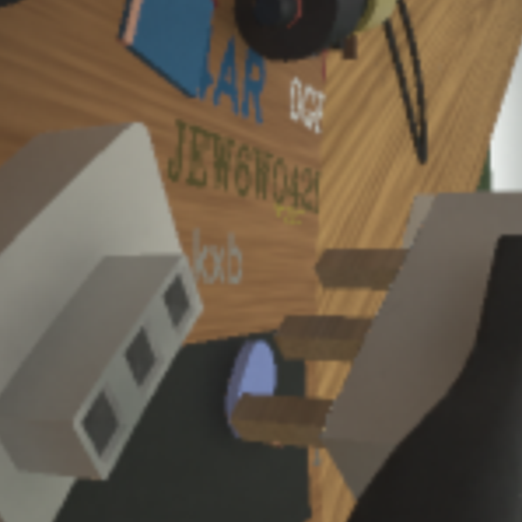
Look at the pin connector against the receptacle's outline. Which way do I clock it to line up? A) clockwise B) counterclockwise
A

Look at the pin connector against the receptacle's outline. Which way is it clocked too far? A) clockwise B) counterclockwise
B

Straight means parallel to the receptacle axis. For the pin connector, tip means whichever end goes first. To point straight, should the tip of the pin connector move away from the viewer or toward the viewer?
toward

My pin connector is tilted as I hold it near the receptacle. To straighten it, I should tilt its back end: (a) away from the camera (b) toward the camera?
a

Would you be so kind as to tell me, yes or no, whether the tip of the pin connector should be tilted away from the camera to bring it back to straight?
No

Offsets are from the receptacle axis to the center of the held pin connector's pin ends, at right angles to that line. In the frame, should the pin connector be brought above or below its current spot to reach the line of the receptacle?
Below

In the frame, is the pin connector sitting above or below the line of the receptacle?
Above

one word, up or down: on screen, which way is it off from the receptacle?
up

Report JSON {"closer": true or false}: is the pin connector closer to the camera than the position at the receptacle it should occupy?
{"closer": true}

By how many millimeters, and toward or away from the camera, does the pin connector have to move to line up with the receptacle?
3.0 mm away from the camera.

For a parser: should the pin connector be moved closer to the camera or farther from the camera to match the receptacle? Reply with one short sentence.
It should be moved farther from the camera.
